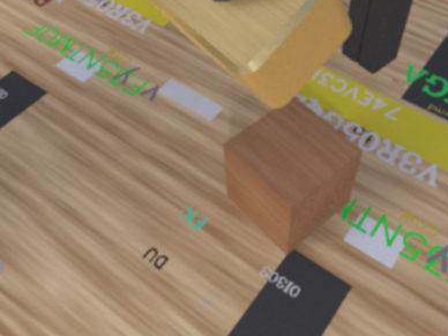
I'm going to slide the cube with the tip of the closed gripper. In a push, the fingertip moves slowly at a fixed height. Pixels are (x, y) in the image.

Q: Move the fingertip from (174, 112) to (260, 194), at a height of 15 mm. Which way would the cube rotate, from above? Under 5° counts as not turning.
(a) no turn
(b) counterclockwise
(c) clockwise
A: b
